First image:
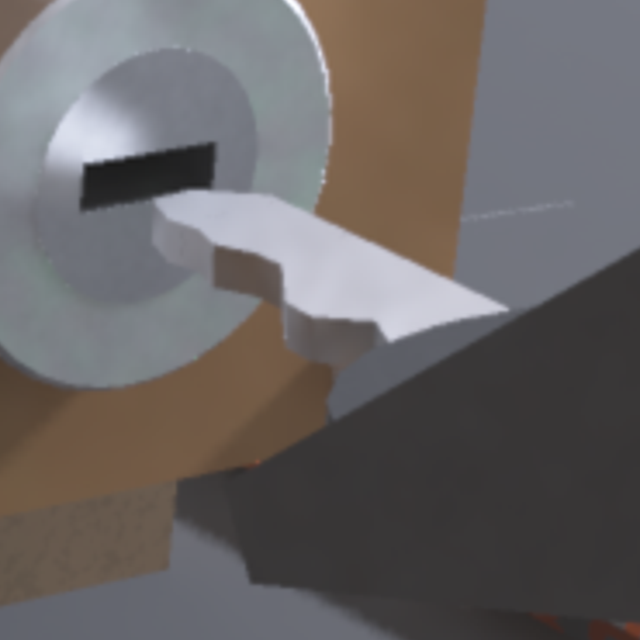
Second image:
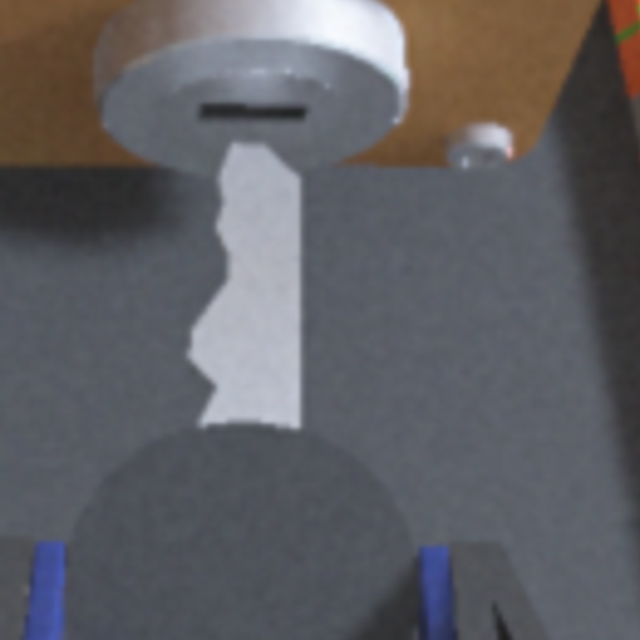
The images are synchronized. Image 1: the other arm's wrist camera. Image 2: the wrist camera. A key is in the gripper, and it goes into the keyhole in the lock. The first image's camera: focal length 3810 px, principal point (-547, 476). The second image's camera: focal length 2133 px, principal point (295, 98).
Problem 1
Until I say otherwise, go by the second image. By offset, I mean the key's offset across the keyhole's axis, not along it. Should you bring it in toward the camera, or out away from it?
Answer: In toward the camera
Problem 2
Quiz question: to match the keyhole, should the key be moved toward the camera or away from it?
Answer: Toward it
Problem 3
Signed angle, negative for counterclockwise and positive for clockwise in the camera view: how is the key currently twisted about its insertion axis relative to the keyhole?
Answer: -4.0°
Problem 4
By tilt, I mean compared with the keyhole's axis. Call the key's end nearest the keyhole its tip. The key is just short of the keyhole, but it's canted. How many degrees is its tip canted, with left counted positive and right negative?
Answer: -2.5°
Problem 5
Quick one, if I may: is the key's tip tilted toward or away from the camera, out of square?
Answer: Away
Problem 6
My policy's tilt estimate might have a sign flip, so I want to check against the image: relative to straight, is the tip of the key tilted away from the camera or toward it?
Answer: The tip is tilted away from the camera.
